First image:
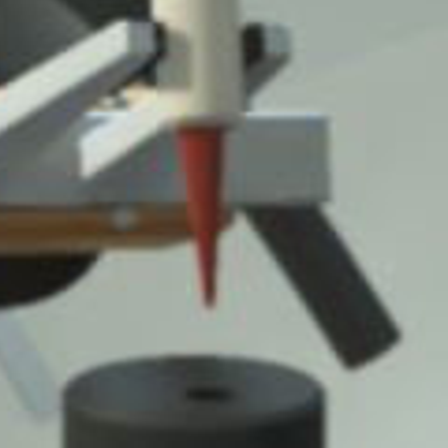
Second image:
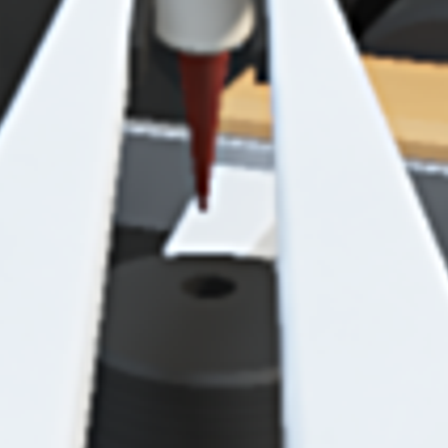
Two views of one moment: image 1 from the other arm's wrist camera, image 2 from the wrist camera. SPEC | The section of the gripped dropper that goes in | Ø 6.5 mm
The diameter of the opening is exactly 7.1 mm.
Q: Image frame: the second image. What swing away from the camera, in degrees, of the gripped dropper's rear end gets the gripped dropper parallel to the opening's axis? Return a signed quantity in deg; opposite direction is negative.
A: 13
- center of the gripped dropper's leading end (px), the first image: (209, 308)
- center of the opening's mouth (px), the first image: (210, 394)
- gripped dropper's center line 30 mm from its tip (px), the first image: (199, 79)
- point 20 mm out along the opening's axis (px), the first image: (211, 242)
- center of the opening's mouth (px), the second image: (208, 286)
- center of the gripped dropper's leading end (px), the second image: (203, 210)
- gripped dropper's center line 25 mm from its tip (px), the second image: (203, 23)
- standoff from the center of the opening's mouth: 10.8 mm
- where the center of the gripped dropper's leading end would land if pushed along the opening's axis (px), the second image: (201, 297)
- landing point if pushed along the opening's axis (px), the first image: (209, 387)
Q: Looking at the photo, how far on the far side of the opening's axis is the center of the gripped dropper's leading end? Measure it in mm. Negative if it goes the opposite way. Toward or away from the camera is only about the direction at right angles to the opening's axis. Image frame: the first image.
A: 3.4
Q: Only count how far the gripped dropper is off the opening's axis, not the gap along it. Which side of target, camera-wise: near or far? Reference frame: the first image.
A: Far.
